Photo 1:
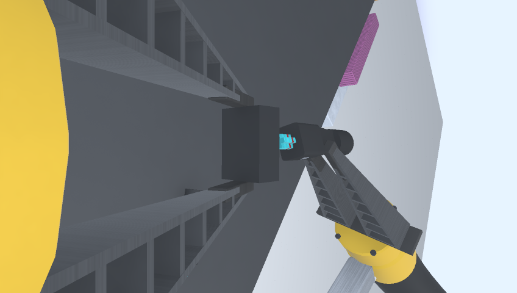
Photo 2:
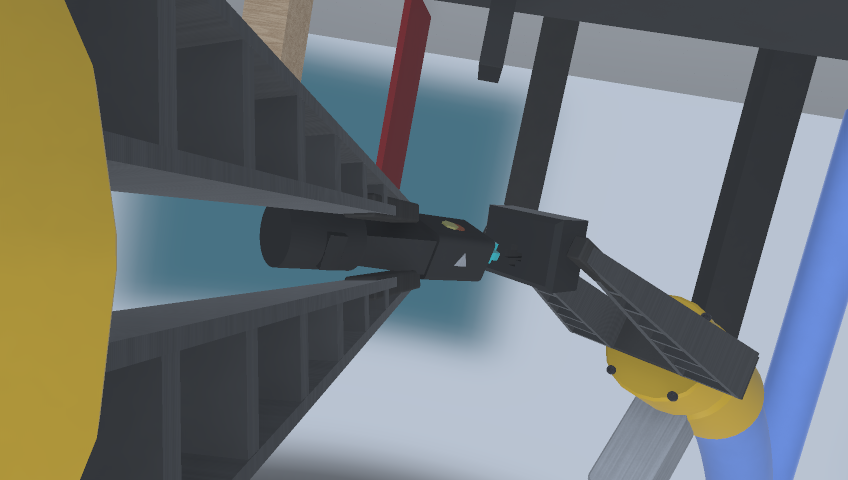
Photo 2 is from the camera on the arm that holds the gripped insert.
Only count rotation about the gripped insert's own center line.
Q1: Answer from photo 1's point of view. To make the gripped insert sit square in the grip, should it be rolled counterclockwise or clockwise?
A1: Clockwise
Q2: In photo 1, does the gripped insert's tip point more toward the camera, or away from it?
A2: Toward
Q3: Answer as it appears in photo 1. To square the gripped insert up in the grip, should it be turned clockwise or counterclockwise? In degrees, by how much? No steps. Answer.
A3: 28° clockwise
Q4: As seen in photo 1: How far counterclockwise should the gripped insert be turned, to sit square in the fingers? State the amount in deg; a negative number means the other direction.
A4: -28
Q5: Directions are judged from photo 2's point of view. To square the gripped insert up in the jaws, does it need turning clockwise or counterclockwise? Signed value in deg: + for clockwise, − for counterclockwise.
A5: -28
